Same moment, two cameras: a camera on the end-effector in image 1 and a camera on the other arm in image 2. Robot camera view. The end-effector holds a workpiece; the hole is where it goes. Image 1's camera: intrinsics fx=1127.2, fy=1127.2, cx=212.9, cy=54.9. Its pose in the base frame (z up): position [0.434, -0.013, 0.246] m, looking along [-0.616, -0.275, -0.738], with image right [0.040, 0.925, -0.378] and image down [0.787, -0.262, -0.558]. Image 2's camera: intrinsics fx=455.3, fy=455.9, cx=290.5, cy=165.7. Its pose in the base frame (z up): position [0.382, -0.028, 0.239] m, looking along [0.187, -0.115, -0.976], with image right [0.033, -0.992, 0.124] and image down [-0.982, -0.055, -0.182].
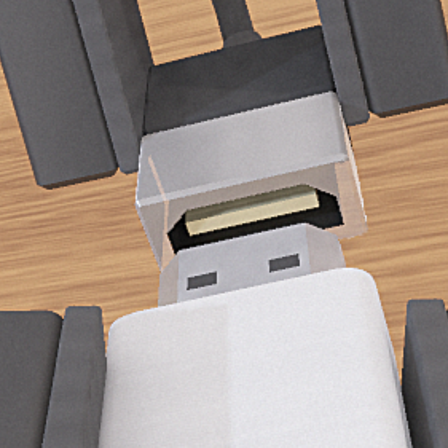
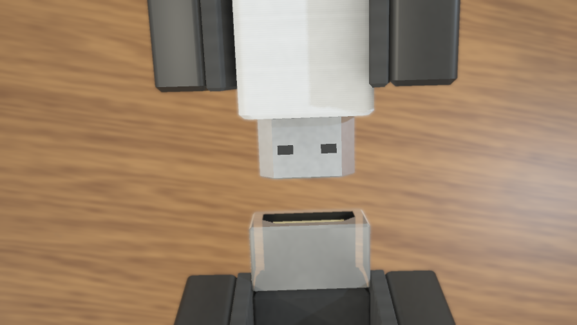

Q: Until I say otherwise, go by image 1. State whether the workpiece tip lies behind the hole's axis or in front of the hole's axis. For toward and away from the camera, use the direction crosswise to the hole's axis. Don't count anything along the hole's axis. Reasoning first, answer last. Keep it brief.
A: Image 1: tip at (249, 257), hole at (252, 220)
Image 2: tip at (307, 175), hole at (308, 217)
Let g be the gap along the axis, d the offset away from image 1's camera, and s the offset to the right in image 1
s ≈ -0.4 mm
In image 1 it looks 2.7 mm out along the axis: 0.61 g + 0.79 d = 2.7
In image 2 it looks 6.2 mm out along the axis: 0.95 g + 0.3 d + 0.06 s = 6.2
Solving: g = 7.2 mm, d = -2.2 mm
=> In front
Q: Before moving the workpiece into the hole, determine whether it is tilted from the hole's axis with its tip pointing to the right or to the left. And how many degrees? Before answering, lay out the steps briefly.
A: Tip at (249, 257)
10 mm back along its center line: (253, 351)
If it were straight, that would be at (253, 350)
The difference has a component of 0.1 px to the right
At about 14.53 px/mm, that's 0.1 / 14.53 = 0.0 mm
Its tail end leans asin(0.0 / 10) = 0° that way
=> 0 deg
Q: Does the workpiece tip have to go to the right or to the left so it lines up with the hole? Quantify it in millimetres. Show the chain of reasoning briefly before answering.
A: Tip at (249, 257), hole at (252, 220)
Gap along the axis ≈ 7.2 mm
Pushed straight in, it lands at (246, 200)
Its miss has a component of 4.8 px to the left
Scale that way ≈ 12.11 px/mm
Offset = 4.8 / 12.11 = 0.4 mm
=> 0.4 mm right
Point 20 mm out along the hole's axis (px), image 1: (261, 403)
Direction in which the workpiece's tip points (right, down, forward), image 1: [0.00, -0.49, 0.87]
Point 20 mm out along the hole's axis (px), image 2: (304, 87)
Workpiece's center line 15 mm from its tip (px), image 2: (304, 72)
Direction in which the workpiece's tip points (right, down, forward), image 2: [0.03, 0.98, 0.20]
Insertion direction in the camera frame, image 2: [0.03, 0.98, 0.20]
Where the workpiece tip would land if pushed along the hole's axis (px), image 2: (308, 221)
